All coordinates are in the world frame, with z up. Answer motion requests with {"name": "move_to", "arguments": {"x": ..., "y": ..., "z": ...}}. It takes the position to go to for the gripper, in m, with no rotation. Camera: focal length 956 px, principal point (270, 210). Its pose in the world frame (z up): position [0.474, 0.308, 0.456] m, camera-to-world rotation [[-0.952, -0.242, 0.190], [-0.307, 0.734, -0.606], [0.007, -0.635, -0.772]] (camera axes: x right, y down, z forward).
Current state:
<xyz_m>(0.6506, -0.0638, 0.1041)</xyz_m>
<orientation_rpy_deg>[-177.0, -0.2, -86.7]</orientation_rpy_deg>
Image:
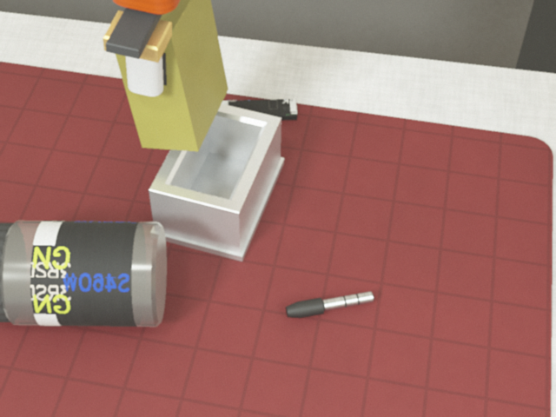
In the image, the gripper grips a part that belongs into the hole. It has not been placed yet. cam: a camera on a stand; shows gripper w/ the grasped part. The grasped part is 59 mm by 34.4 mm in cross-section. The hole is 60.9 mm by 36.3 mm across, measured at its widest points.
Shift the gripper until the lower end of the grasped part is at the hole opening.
{"name": "move_to", "arguments": {"x": 0.6282, "y": -0.0536, "z": 0.0925}}
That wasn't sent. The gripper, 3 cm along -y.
{"name": "move_to", "arguments": {"x": 0.6506, "y": -0.0938, "z": 0.1041}}
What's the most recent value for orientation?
[-177.0, -0.2, -86.7]
